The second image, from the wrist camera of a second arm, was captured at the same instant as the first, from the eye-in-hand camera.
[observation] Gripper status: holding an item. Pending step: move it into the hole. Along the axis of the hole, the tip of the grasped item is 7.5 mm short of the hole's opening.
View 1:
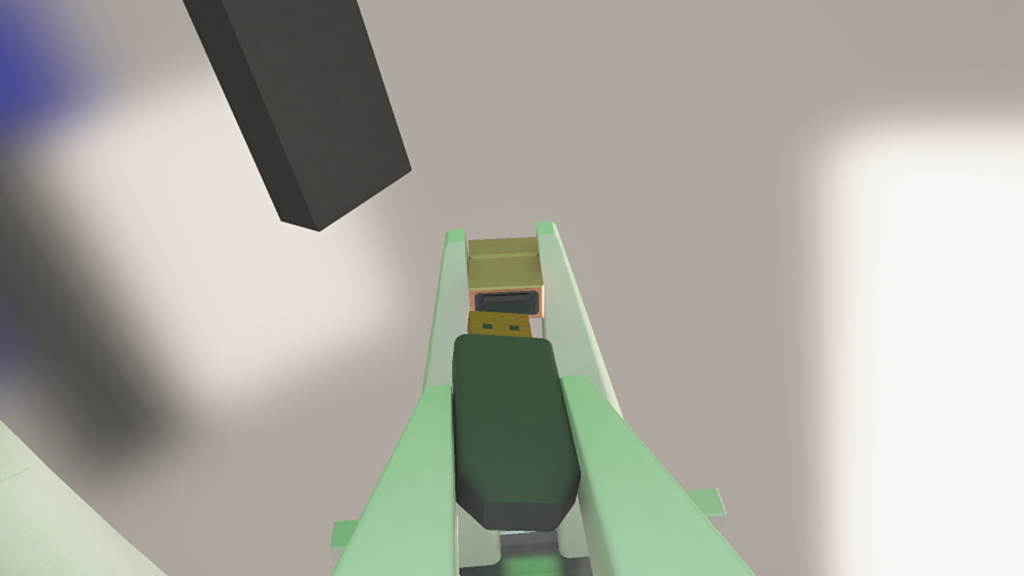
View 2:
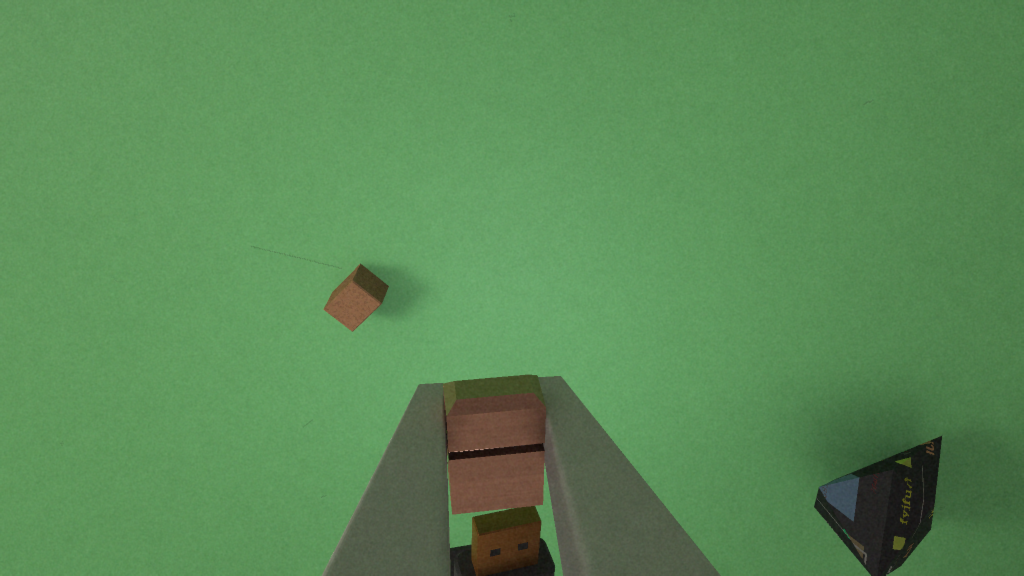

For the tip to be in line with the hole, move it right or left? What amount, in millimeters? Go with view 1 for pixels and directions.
2 mm right
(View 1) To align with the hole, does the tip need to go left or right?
Right
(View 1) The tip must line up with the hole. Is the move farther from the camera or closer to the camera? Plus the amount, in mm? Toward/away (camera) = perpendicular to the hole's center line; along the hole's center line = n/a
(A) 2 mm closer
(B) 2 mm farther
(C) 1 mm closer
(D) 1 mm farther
D
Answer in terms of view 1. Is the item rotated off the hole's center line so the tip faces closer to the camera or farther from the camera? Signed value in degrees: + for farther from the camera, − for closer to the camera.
1
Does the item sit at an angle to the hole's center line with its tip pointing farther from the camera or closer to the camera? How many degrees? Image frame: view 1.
1° farther
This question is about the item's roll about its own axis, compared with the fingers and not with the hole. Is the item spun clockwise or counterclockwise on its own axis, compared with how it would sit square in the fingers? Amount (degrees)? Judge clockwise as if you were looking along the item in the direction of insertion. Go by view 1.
9° clockwise
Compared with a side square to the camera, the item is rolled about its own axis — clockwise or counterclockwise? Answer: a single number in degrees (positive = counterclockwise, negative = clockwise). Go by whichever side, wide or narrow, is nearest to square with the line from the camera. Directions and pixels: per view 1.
-13
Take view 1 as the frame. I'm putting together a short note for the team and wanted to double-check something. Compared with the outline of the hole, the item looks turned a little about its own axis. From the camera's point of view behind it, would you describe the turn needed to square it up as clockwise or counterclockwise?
Counterclockwise
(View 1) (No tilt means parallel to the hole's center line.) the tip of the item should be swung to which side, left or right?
right
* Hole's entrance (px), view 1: x=506, y=304
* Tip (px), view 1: x=497, y=321
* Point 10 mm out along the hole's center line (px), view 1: x=508, y=330
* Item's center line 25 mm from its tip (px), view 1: x=507, y=397
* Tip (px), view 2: x=506, y=518
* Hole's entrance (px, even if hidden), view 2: x=495, y=493
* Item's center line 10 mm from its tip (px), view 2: x=504, y=554
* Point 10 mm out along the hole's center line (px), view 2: x=495, y=532
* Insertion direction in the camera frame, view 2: [0.00, -0.85, -0.53]
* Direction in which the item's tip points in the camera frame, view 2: [0.04, -0.84, -0.54]
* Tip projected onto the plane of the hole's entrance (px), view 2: x=506, y=489
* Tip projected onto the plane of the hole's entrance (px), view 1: x=496, y=301
